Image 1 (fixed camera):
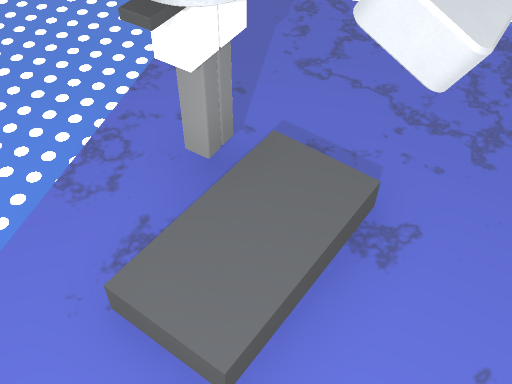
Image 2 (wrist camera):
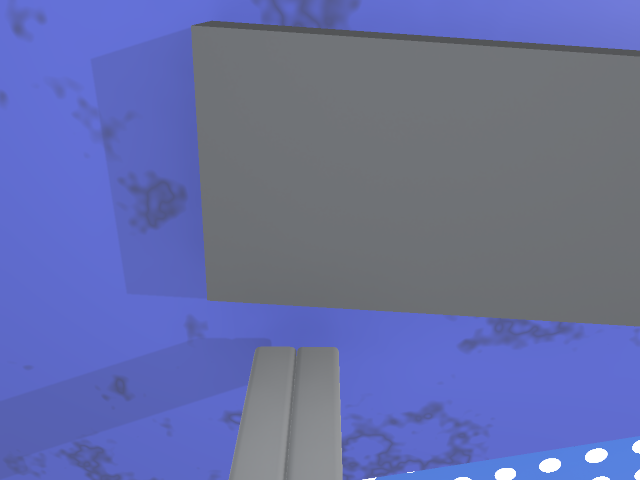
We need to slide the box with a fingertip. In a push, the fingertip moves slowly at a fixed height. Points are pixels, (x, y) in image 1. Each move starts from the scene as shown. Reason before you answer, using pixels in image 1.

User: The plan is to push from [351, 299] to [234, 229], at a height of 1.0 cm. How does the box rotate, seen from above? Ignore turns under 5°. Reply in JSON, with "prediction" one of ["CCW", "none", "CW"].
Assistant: Center of mass: [253, 241]
The line of the push goes through the center of mass.
That leaves almost no lever to turn it.
Answer: {"prediction": "none"}

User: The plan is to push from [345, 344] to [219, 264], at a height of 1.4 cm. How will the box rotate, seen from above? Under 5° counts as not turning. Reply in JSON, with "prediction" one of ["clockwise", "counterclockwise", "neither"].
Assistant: Center of mass: [253, 241]
Looking along the push, its line passes 2.4 cm left of the center of mass.
Pushing on the left turns it clockwise.
Answer: {"prediction": "clockwise"}

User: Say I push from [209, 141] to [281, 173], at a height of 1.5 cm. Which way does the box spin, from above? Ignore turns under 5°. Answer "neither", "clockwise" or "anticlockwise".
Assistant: Center of mass: [253, 241]
Looking along the push, its line passes 4.6 cm left of the center of mass.
Pushing on the left turns it clockwise.
Answer: clockwise

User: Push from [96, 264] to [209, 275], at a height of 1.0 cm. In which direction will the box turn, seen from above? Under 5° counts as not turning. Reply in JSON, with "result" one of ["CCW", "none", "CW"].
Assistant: Center of mass: [253, 241]
Looking along the push, its line passes 2.3 cm right of the center of mass.
Pushing on the right turns it counterclockwise.
Answer: {"result": "CCW"}

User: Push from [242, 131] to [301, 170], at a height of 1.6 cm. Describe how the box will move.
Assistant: Center of mass: [253, 241]
Looking along the push, its line passes 5.2 cm left of the center of mass.
Pushing on the left turns it clockwise.
Answer: It slides, and turns clockwise by about 25° (seen from above).
